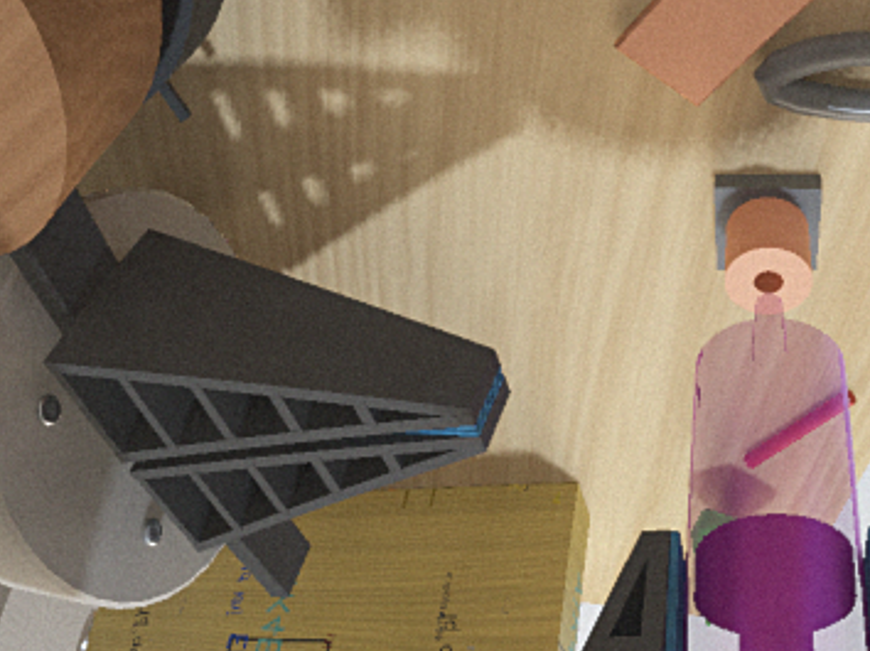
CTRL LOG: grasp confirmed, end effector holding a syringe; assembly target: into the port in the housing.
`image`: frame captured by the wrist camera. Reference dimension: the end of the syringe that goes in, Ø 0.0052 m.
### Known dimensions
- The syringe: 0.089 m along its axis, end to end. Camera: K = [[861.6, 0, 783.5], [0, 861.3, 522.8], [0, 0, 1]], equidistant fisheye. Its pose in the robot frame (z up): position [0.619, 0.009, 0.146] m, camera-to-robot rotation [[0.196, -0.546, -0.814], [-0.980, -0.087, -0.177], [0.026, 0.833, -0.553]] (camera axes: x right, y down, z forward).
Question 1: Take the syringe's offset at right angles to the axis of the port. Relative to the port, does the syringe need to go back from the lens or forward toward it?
Back from the lens, 16.3 mm.
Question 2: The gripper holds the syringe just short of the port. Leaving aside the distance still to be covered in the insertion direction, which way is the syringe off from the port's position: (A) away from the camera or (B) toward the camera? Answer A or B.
B
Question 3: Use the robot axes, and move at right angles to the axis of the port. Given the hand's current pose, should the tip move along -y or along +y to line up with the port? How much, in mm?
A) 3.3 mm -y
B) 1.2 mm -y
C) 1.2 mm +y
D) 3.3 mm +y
A
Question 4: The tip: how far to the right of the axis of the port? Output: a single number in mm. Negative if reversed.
-0.1
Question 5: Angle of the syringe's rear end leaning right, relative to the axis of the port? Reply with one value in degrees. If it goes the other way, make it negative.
0
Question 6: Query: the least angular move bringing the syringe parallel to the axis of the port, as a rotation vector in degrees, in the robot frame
[0, 0, 0]
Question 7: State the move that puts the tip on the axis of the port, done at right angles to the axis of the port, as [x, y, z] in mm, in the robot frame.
[-15.9, -3.3, 0.0]
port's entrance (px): x=768, y=282
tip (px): x=768, y=303
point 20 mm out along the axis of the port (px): x=770, y=357
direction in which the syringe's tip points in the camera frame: [-0.03, -0.83, 0.55]
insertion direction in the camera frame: [-0.03, -0.83, 0.55]
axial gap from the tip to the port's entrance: 24.2 mm
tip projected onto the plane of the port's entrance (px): x=766, y=212
